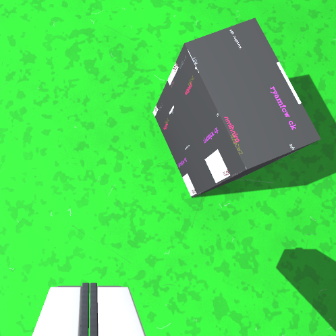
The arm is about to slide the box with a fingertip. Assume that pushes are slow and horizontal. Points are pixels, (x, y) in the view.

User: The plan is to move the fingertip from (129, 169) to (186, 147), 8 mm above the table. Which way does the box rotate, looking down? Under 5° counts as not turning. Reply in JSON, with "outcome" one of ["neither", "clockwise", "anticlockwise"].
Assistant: {"outcome": "neither"}
